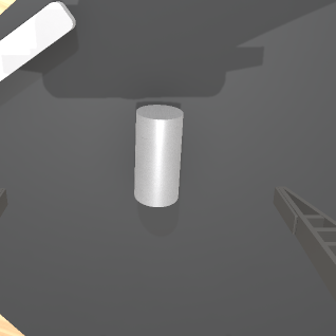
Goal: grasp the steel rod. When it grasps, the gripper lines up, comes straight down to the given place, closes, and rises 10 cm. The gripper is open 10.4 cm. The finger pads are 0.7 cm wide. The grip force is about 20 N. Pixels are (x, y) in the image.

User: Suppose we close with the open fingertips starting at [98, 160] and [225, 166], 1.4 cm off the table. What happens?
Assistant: It's held firmly, and lifts cleanly.
